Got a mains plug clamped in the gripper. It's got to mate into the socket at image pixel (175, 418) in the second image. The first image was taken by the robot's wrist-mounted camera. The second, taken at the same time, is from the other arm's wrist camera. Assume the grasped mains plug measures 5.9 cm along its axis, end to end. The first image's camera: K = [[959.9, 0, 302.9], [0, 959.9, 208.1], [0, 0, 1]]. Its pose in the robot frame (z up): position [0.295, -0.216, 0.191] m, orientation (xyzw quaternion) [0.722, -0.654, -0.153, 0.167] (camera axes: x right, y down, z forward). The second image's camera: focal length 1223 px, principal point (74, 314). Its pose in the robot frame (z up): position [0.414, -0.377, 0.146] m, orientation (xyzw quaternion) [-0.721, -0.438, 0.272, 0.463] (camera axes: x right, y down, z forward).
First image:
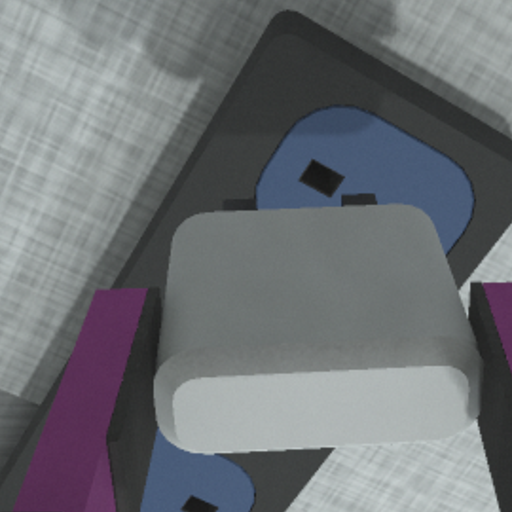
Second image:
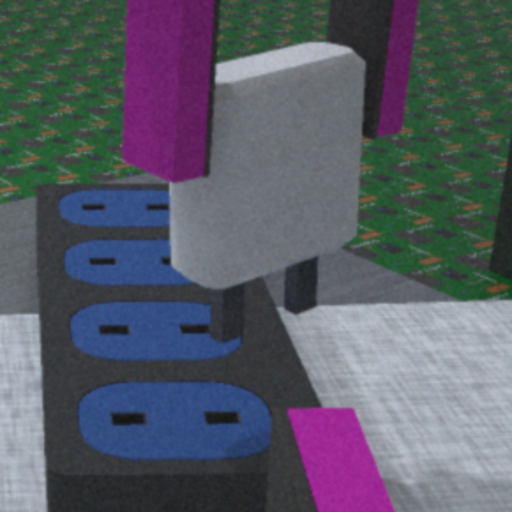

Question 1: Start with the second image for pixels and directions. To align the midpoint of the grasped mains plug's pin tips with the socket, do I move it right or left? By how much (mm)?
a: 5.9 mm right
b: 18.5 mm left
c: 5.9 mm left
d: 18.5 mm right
b

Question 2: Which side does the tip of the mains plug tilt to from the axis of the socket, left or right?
Right

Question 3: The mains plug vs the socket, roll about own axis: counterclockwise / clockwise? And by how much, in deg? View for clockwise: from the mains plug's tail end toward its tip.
Counterclockwise, 32.3 degrees

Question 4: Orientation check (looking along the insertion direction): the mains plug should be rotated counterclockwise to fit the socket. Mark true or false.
False
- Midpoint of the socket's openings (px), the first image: (364, 202)
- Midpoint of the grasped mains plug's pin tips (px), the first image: (299, 204)
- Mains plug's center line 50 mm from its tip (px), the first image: (317, 368)
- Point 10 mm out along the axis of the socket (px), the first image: (367, 223)
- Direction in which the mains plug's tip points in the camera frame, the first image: [-0.06, -0.47, 0.88]
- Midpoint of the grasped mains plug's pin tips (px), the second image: (264, 323)
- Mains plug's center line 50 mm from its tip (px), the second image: (268, 105)
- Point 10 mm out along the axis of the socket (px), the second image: (178, 380)
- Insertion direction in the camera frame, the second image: [-0.01, 0.91, 0.42]
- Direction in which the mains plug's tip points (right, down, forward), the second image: [0.05, 0.90, 0.43]
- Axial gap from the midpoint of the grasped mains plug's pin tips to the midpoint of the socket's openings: 25.8 mm
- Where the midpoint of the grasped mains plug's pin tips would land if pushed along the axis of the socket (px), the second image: (255, 423)
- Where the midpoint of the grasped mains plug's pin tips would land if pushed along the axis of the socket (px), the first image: (299, 151)

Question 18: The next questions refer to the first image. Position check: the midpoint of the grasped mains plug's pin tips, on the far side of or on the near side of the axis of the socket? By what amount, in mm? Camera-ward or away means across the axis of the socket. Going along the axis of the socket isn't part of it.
Near side, 13.0 mm

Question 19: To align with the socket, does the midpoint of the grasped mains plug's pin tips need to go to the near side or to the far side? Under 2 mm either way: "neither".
Far side
